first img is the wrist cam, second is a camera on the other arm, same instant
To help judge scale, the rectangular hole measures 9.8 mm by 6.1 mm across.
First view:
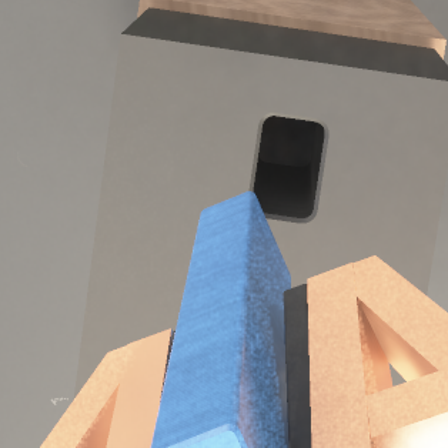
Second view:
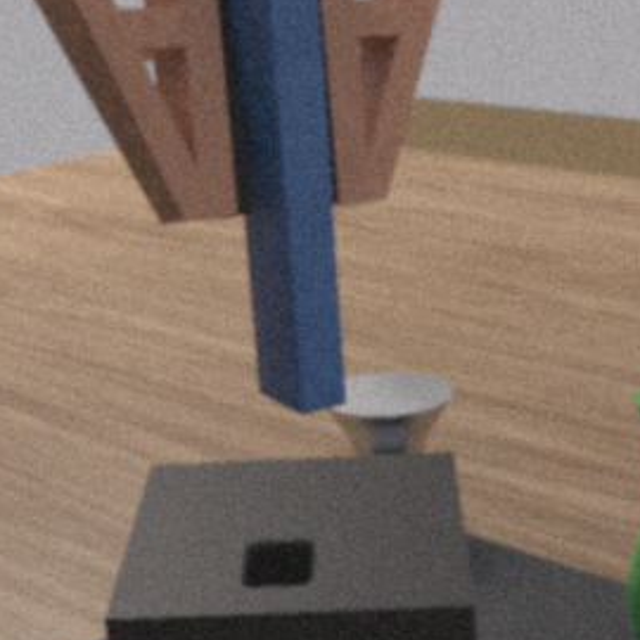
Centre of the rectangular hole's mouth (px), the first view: (288, 168)
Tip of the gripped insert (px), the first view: (245, 245)
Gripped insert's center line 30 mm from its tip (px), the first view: (232, 400)
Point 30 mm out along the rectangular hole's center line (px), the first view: (285, 266)
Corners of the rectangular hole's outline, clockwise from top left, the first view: (264, 115), (326, 124), (311, 221), (249, 212)
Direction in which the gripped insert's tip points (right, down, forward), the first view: [0.02, -0.14, 0.99]
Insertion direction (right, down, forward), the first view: [0.03, -0.12, 0.99]
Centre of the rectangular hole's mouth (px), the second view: (278, 562)
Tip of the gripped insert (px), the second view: (302, 398)
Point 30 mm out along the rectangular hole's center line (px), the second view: (257, 258)
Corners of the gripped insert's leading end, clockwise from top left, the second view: (257, 393), (303, 382), (349, 404), (301, 416)
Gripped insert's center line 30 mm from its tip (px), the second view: (276, 79)
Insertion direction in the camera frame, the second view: [0.08, 0.94, 0.33]
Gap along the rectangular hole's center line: 15.2 mm
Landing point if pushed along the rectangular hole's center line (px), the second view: (311, 546)
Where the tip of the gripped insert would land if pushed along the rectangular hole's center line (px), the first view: (252, 198)
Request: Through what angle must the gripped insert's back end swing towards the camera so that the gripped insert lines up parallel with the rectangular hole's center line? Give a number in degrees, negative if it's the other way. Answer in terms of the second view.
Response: 1
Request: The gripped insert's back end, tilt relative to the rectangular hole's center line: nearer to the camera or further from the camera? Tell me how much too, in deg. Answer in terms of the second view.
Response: Further, 1°
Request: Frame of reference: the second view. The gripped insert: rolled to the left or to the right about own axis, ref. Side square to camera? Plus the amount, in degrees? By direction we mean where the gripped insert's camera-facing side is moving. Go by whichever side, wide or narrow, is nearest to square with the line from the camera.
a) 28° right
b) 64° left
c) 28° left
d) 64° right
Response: a
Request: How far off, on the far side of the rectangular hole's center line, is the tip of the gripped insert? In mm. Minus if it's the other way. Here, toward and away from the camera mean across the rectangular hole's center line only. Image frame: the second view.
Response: 3.3
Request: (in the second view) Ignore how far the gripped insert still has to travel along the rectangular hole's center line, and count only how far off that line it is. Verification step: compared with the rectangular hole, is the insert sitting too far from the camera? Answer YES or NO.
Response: YES
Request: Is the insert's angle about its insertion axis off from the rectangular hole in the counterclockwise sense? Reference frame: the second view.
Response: Yes.
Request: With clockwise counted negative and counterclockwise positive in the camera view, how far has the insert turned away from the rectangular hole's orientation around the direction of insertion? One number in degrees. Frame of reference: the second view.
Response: +31°
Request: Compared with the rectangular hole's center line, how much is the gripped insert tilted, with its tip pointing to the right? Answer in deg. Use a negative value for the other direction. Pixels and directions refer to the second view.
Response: 1
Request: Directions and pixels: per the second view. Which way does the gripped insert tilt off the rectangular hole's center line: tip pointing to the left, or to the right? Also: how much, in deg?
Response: Right, 1°
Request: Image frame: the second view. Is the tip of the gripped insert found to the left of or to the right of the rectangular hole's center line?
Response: Right
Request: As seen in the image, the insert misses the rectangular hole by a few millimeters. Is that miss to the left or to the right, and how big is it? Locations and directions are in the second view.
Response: To the right, 3.3 mm
